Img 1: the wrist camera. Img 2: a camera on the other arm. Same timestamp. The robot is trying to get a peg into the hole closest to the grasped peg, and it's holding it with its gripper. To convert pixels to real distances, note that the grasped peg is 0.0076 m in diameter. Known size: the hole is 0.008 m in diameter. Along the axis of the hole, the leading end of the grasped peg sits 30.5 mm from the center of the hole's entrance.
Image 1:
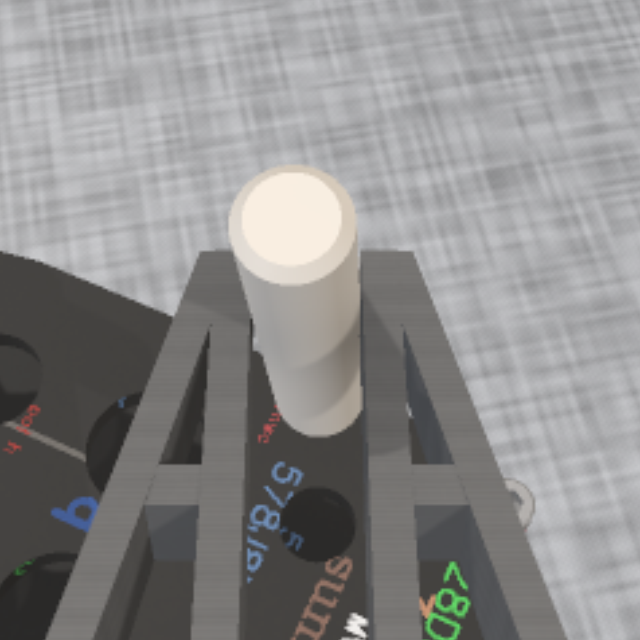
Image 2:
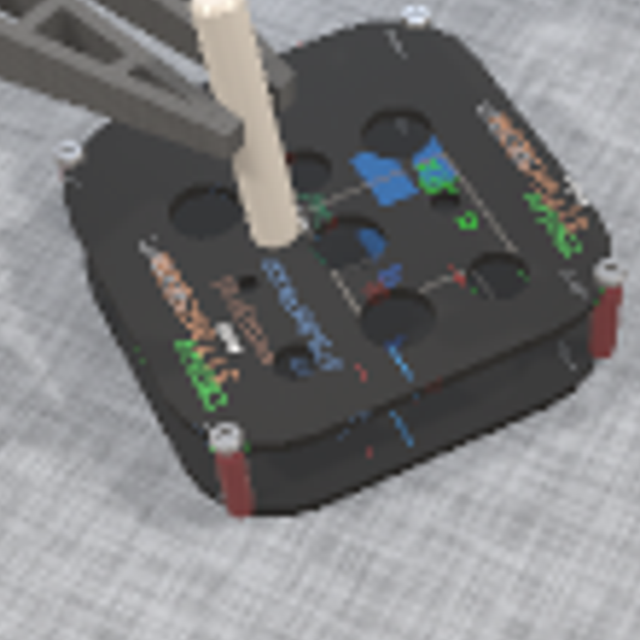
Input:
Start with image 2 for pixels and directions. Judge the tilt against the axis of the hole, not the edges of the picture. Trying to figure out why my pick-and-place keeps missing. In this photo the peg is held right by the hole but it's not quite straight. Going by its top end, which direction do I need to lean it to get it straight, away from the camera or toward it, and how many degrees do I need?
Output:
Toward the camera, 10.0°
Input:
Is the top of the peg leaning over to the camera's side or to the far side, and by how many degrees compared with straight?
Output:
To the far side, 10.0 degrees.
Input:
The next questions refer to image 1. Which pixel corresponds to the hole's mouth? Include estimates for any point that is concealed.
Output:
(317, 524)
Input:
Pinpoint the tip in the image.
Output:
(320, 394)
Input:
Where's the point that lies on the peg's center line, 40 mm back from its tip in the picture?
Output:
(291, 220)
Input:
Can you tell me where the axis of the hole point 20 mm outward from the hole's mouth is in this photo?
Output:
(318, 444)
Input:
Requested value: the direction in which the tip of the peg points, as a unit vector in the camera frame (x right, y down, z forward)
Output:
[0.05, 0.42, 0.91]
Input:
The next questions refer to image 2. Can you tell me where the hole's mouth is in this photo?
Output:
(295, 361)
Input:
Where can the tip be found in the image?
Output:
(277, 235)
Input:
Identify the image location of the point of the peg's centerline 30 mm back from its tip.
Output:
(233, 62)
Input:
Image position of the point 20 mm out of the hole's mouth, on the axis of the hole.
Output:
(284, 282)
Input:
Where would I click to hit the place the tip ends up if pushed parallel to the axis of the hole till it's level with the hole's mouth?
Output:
(295, 361)
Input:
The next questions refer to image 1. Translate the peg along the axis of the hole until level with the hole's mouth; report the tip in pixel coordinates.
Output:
(317, 524)
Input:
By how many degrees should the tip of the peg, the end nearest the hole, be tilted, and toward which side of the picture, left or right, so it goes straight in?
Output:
2.7° to the left
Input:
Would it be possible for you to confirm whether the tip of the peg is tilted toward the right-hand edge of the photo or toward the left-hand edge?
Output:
It is tilted toward the right-hand edge.
